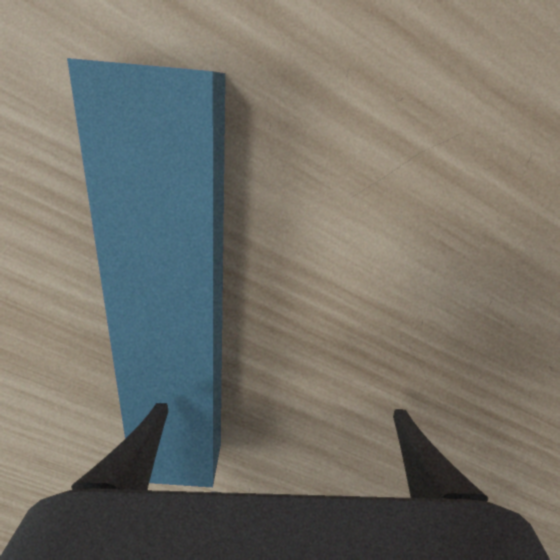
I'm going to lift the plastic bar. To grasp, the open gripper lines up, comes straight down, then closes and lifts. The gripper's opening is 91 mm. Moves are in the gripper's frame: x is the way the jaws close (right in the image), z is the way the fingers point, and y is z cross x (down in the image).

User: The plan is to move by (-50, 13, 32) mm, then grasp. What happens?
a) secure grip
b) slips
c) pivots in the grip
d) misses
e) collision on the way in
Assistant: a

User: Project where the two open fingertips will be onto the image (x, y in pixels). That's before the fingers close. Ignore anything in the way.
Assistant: (88, 373) and (272, 378)

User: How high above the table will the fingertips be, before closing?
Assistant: 4 mm
